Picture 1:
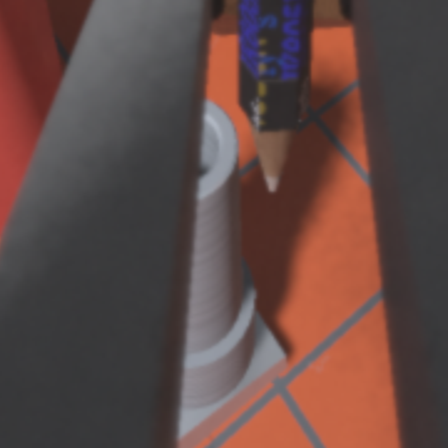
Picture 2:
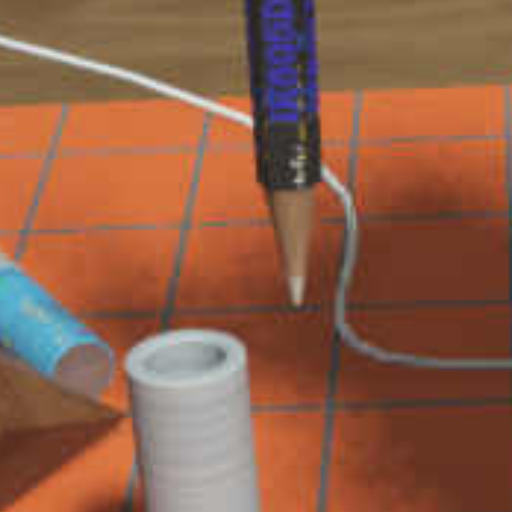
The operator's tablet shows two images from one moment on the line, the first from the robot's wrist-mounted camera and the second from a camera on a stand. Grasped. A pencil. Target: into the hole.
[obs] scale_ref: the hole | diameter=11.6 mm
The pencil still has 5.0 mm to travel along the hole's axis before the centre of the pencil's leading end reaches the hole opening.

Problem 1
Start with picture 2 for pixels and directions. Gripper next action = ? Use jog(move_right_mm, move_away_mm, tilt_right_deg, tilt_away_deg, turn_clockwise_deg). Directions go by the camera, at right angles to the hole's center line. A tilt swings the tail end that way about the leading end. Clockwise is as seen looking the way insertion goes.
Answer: jog(-16.7, -3.1, -1, 0, 0)

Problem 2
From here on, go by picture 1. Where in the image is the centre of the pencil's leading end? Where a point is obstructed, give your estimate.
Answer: (272, 188)

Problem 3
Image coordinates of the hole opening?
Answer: (179, 144)

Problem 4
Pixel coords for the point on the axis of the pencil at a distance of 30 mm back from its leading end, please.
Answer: (275, 45)

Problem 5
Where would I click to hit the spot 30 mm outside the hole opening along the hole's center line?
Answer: (170, 5)

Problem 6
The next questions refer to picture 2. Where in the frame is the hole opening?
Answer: (184, 355)

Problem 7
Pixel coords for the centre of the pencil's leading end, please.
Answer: (297, 303)

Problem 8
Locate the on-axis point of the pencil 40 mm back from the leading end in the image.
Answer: (280, 30)

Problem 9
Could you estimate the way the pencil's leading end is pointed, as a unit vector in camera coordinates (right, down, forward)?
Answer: [0.04, 0.85, 0.52]

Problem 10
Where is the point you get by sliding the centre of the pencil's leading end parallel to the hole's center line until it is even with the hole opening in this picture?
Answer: (299, 335)

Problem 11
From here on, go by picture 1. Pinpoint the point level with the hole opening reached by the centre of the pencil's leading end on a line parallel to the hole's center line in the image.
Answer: (272, 209)

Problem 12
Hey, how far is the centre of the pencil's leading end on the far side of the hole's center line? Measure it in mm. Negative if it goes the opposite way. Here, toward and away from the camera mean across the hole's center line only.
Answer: -10.9

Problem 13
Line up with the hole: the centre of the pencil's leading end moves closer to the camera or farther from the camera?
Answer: Farther

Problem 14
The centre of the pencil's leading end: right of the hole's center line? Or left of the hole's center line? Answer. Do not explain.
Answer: Right

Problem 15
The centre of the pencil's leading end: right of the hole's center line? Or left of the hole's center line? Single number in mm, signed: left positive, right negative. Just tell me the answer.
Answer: -13.0
